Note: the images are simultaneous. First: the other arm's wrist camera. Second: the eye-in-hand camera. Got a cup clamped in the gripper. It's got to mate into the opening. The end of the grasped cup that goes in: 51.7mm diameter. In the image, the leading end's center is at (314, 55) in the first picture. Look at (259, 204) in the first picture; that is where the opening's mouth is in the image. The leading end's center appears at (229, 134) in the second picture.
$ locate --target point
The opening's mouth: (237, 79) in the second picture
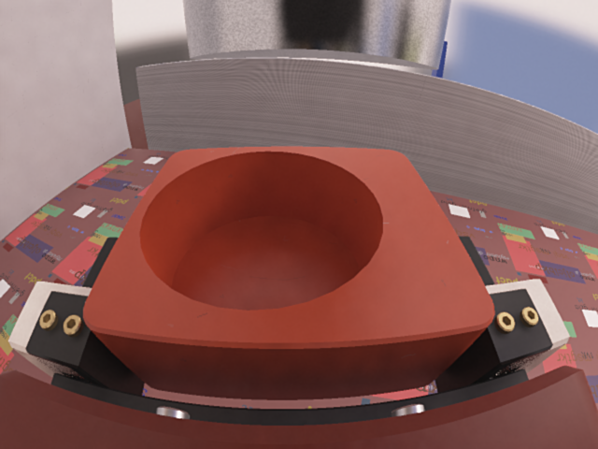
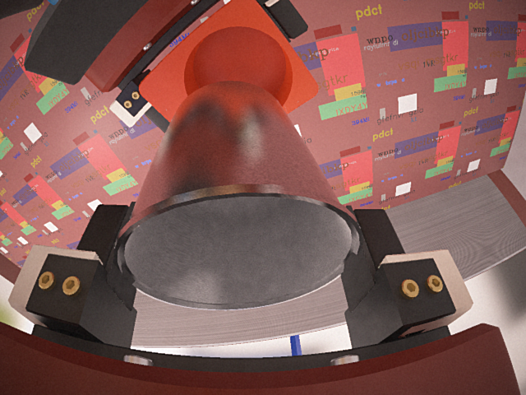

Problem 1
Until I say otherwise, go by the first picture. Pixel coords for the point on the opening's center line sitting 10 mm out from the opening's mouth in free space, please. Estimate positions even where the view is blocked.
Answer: (257, 166)
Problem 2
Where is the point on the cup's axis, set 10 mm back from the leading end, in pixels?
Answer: (315, 12)
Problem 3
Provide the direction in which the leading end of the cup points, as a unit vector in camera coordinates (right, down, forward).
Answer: [-0.03, 0.85, 0.52]
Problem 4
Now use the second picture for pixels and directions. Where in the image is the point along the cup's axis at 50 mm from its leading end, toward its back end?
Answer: (236, 231)
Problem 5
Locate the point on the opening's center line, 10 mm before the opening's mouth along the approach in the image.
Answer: (237, 85)
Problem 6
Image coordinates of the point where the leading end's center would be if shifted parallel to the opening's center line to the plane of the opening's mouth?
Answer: (233, 107)
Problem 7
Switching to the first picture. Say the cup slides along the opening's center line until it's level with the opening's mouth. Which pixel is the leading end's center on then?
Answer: (308, 180)
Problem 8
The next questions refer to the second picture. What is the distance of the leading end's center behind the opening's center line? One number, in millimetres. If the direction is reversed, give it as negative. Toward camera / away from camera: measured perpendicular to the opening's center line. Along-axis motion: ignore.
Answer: 16.1
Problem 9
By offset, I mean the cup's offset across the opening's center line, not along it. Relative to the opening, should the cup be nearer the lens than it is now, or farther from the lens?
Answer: Nearer
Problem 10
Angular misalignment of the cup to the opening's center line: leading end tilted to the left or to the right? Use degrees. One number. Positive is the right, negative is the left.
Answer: -5.9
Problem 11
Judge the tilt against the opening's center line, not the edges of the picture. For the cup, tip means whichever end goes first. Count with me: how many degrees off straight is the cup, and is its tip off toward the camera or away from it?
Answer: 6.4 degrees, toward the camera.
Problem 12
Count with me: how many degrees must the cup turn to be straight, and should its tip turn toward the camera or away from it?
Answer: 6.4 degrees, away from the camera.
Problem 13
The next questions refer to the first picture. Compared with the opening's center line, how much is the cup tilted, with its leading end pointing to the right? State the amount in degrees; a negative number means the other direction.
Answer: -0.7
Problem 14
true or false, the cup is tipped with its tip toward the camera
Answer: true
